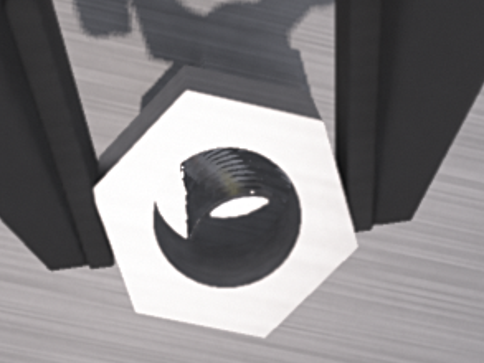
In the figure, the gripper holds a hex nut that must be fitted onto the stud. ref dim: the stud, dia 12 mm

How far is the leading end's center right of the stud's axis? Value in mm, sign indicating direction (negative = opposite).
-1.5

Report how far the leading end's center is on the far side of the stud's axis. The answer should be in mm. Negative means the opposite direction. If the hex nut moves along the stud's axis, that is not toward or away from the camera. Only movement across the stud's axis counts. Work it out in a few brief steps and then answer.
Leading end at (221, 181), stud at (251, 254)
Gap along the axis ≈ 0.2 mm
Pushed straight on, it lands at (221, 181)
Its miss has a component of 77.3 px toward the camera
Scale that way ≈ 10.48 px/mm
Offset = 77.3 / 10.48 = 7.4 mm
Answer: -7.4

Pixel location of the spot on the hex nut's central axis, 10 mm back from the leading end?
(227, 218)

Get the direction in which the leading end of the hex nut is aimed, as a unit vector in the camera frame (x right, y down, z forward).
[-0.05, -0.36, 0.93]

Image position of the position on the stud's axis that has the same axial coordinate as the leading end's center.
(251, 255)

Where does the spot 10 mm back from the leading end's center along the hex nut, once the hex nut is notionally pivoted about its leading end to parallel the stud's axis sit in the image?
(227, 218)
